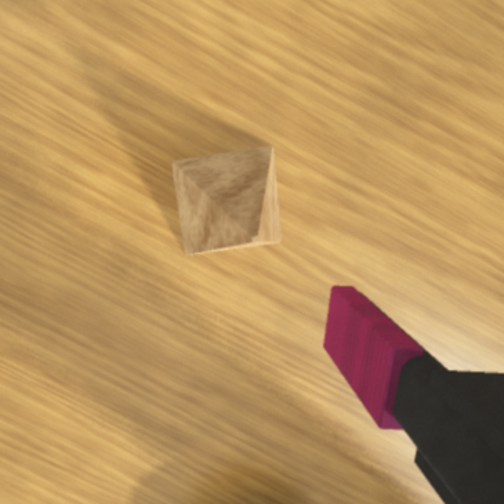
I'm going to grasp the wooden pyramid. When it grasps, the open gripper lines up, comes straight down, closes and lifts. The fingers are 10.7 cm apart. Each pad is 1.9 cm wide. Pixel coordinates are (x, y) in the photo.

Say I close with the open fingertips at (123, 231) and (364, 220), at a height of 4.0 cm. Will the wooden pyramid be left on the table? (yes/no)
no
